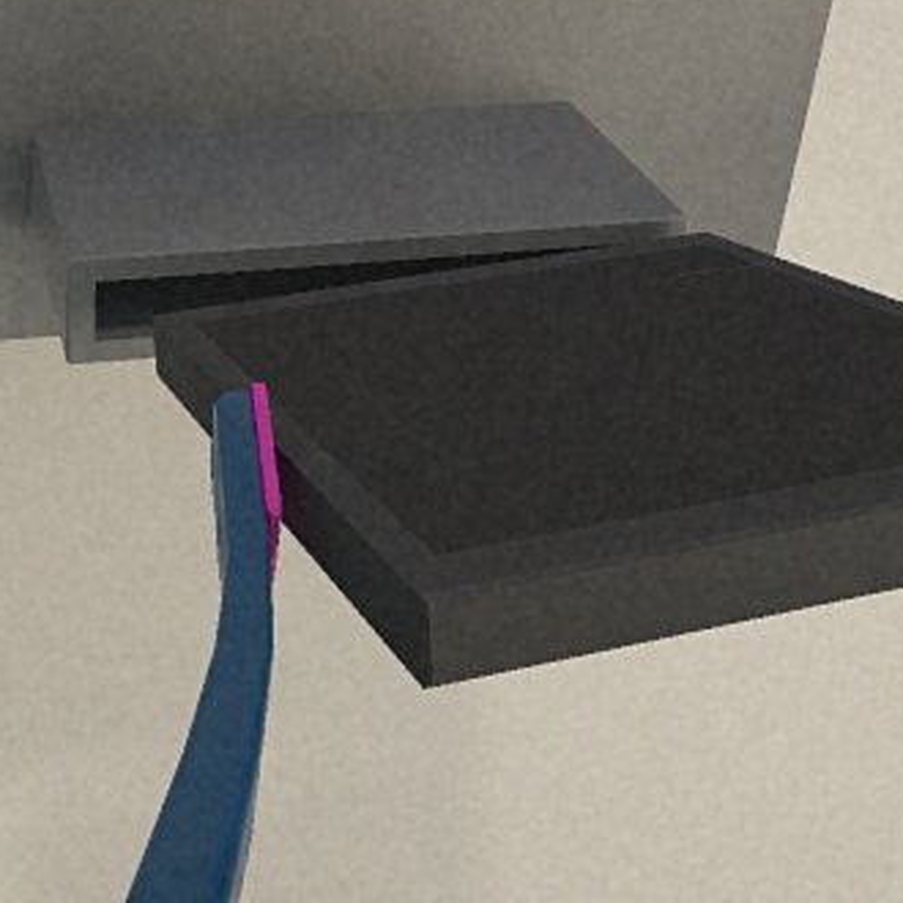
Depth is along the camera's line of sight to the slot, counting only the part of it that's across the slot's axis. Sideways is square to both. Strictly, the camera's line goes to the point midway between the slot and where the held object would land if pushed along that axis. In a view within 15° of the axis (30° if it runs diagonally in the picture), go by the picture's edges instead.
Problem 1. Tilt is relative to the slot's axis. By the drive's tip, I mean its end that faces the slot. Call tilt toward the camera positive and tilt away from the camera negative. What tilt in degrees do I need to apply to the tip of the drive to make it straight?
+13°

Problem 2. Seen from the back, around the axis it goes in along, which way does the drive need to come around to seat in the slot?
Clockwise

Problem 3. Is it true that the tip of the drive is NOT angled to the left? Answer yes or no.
no

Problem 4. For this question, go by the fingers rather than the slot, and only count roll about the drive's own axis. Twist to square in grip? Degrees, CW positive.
+6°

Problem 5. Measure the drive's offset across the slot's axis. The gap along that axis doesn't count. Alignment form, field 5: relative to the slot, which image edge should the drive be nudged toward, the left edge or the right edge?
Left edge

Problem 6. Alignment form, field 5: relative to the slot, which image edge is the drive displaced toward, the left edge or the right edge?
Right edge

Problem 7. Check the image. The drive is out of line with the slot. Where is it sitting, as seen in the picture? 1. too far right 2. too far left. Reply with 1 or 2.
1
